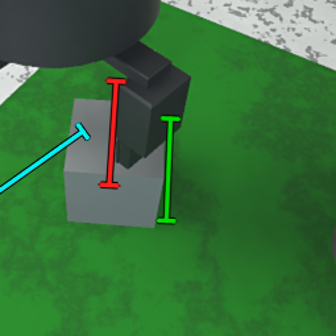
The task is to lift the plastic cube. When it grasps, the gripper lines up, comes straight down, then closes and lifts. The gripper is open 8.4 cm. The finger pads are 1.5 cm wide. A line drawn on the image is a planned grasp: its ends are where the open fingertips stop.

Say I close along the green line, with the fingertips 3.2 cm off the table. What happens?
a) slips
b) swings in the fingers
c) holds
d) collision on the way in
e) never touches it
c
